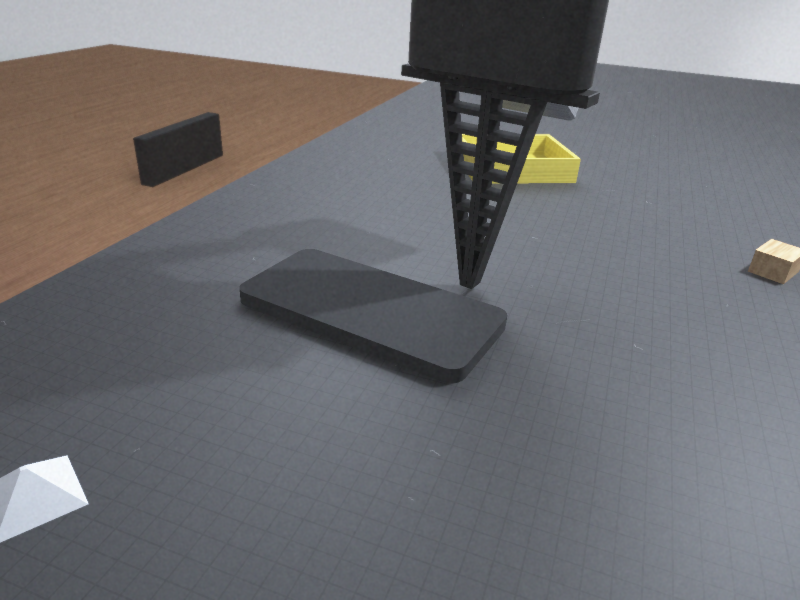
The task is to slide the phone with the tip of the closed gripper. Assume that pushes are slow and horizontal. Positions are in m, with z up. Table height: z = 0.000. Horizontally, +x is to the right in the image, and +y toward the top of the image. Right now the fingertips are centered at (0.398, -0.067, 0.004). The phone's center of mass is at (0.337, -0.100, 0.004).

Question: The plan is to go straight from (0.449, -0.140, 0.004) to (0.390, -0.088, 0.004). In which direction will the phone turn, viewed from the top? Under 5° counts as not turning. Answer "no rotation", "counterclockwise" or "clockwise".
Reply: counterclockwise
